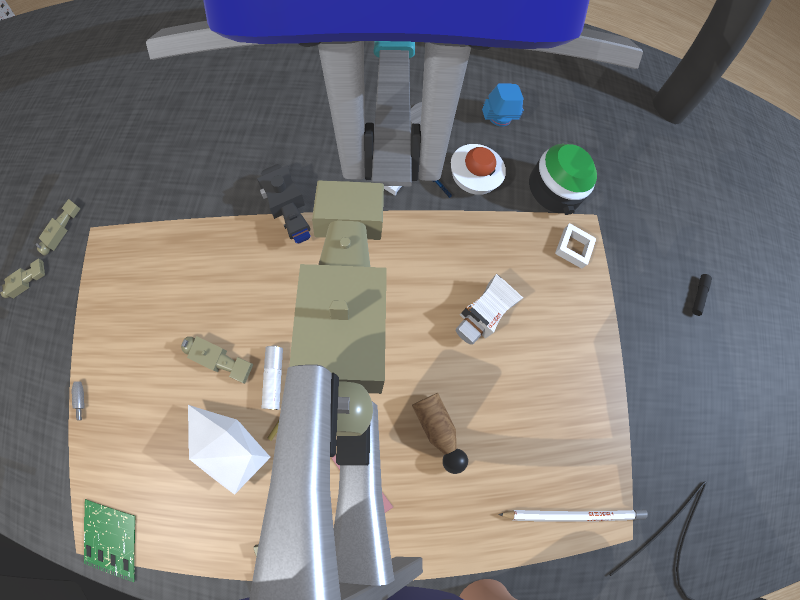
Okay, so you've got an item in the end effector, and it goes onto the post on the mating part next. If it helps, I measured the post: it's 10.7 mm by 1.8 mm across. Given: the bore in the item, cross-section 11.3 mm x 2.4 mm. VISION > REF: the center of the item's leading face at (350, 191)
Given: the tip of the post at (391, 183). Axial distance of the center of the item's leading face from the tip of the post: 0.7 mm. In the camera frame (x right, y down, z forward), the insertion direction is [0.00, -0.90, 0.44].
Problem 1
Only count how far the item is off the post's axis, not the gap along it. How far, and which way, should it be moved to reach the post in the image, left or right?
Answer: 10.9 mm right
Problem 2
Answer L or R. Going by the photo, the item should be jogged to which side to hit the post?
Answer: R
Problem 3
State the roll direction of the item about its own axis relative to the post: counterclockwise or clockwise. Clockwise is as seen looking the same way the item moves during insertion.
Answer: clockwise
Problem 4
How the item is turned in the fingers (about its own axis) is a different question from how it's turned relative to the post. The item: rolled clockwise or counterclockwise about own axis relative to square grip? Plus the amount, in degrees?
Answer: clockwise, 20°
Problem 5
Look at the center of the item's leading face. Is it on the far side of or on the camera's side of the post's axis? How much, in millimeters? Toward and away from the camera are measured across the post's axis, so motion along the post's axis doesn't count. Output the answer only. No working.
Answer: far side, 3.1 mm
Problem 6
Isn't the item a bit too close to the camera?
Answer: No
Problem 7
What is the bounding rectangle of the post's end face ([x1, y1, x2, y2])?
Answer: [371, 181, 411, 186]
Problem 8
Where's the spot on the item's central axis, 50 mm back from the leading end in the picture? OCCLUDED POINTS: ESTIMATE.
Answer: (338, 373)
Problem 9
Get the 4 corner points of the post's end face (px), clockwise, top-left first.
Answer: (371, 181), (411, 182), (411, 186), (371, 185)
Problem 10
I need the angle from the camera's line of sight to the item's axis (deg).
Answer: 51°
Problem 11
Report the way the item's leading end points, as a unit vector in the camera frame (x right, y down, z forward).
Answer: [0.00, -0.91, 0.42]
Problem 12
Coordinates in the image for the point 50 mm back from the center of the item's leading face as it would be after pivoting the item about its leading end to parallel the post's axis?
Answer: (338, 372)
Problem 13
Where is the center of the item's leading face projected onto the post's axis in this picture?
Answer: (391, 185)
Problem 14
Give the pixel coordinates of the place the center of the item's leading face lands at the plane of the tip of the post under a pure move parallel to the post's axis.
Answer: (350, 189)
